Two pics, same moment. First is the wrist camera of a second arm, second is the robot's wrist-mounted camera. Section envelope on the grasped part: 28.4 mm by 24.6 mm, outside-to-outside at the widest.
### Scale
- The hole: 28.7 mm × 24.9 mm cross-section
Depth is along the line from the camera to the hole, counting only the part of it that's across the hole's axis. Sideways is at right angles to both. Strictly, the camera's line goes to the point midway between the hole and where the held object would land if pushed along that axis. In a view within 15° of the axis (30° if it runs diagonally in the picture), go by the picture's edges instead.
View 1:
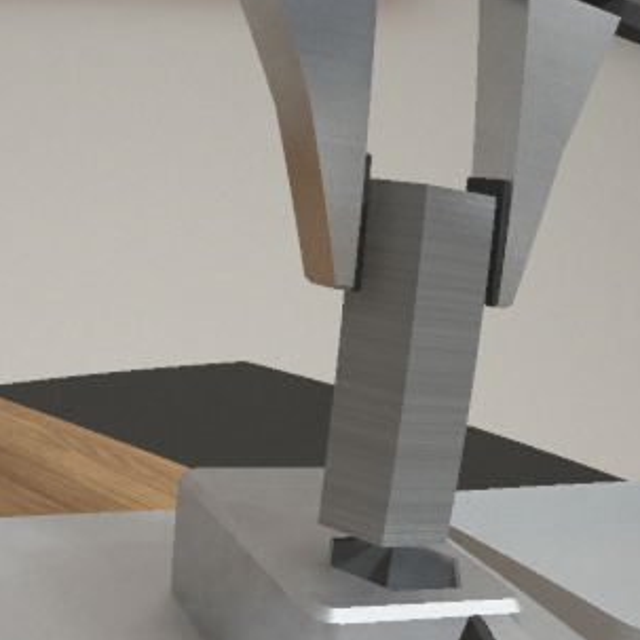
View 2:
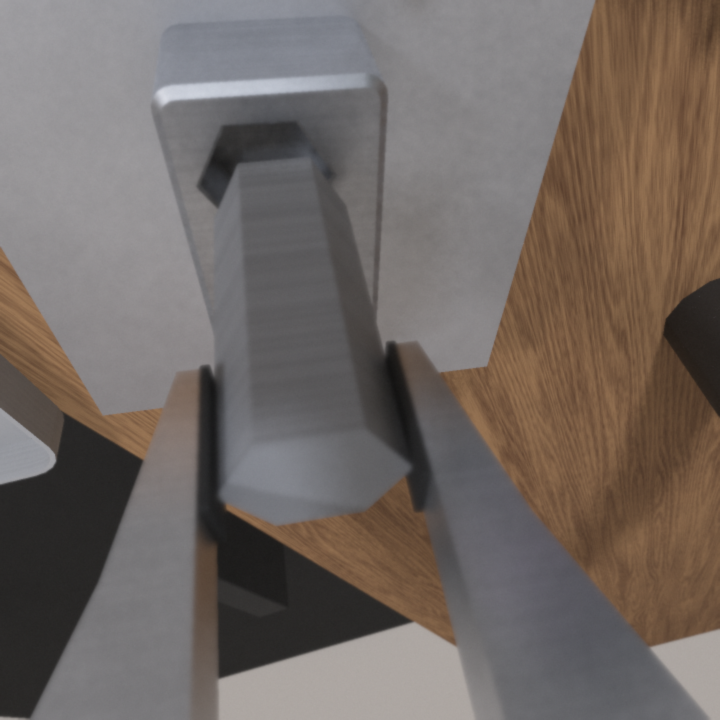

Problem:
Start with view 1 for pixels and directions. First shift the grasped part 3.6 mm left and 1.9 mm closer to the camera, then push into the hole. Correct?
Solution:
Not yet. That move goes the wrong way. Move the grasped part 3.6 mm right and 1.9 mm closer to the camera. Then push it straight in.
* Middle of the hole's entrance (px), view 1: x=394, y=561
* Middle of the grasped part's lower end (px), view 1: x=382, y=522
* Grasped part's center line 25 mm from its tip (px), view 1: x=400, y=397
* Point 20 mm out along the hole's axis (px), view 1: x=410, y=463
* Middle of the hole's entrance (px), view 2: x=267, y=180
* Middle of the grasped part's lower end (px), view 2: x=280, y=212
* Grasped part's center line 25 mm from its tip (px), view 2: x=291, y=292
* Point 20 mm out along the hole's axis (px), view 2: x=273, y=238
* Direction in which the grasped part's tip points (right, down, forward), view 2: [-0.17, -0.76, 0.63]
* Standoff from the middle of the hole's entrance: 6.8 mm
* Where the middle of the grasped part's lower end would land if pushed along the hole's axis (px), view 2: x=278, y=193
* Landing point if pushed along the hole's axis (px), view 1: x=377, y=554
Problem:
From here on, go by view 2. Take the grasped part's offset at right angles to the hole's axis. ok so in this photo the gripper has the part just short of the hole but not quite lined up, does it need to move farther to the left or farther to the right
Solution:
farther to the left
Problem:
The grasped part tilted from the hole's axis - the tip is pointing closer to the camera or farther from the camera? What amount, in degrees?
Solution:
0°
